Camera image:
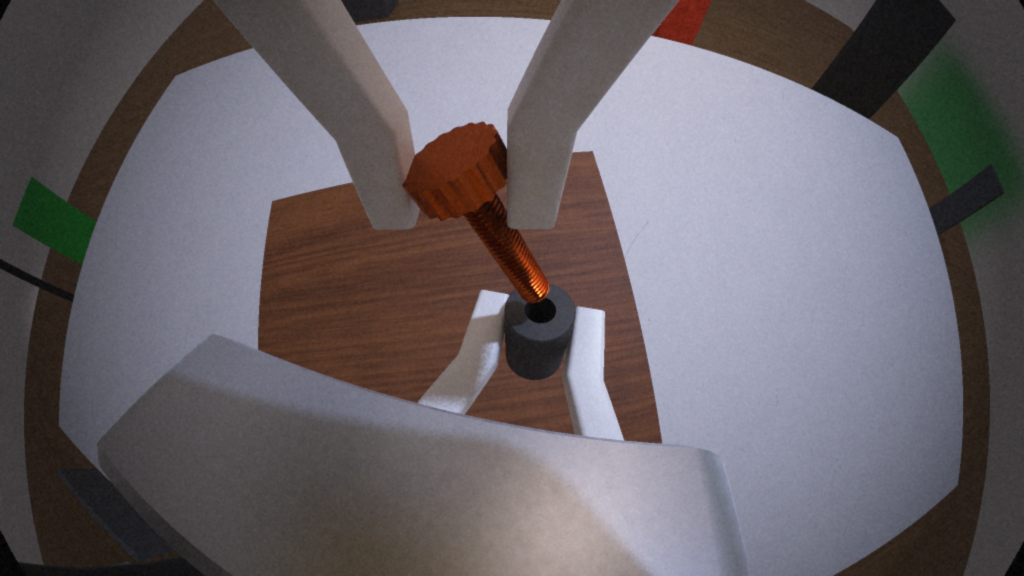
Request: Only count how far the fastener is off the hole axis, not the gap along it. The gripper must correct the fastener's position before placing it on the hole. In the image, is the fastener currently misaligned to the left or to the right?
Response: To the left

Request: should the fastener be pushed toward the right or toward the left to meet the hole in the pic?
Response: toward the right

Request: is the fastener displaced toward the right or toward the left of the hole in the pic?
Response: toward the left

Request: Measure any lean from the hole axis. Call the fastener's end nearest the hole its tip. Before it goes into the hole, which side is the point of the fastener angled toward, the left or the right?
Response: It's angled toward the right.
